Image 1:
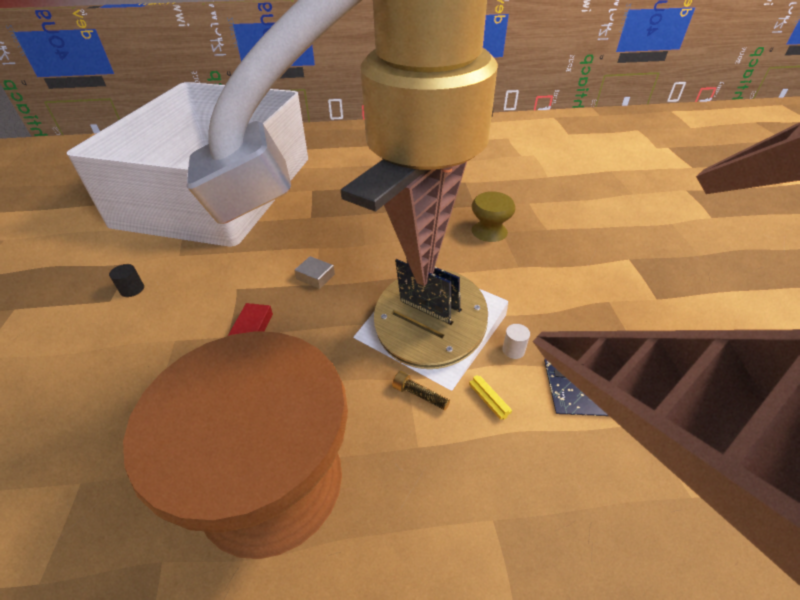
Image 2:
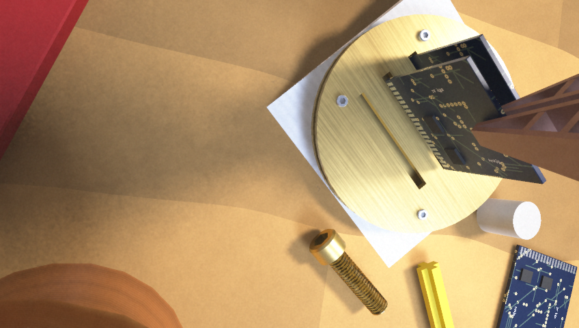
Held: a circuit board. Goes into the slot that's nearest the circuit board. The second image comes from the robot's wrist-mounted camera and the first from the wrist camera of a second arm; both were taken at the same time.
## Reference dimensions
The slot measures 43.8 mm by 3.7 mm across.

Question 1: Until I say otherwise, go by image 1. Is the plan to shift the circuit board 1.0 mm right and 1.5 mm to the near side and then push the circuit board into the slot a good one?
No. That move goes the wrong way. Tilt the circuit board's rear end 2° left and 3° to the near side, pivoting on its leading end. Shift the circuit board 1.0 mm right and 1.5 mm to the far side. Then push it straight in.
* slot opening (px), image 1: (426, 311)
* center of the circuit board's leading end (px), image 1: (425, 311)
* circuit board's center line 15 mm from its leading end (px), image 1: (424, 298)
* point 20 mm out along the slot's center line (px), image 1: (424, 294)
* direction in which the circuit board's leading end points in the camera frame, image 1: [0.08, 0.63, 0.77]
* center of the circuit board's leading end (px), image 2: (417, 125)
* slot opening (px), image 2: (417, 121)
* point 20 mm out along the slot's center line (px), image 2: (448, 122)
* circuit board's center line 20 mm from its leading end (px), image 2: (451, 124)
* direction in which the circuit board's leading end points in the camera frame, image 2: [-0.23, -0.08, 0.97]
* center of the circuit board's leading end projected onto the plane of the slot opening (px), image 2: (414, 125)
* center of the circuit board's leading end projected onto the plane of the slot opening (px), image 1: (425, 313)
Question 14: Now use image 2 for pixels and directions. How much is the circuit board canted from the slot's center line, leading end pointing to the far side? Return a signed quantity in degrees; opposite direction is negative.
-3
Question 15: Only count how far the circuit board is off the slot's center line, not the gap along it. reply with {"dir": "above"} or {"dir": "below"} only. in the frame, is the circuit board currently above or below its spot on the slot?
{"dir": "below"}
